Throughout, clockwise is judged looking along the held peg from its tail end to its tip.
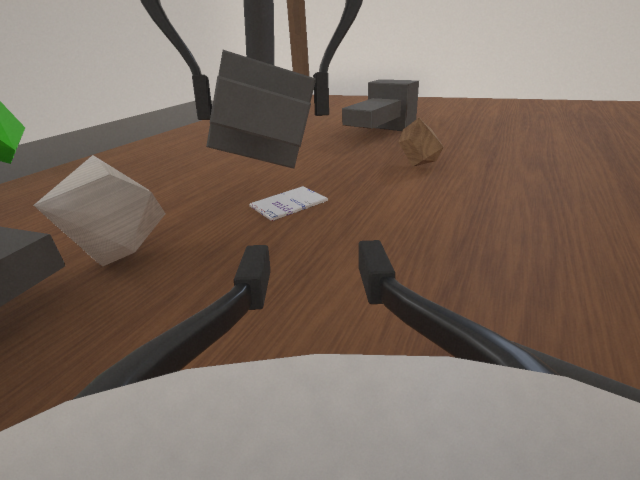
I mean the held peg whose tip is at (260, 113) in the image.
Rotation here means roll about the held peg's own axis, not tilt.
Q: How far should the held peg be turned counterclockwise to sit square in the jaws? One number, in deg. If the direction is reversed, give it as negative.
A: -17.0
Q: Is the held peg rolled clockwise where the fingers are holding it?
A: no
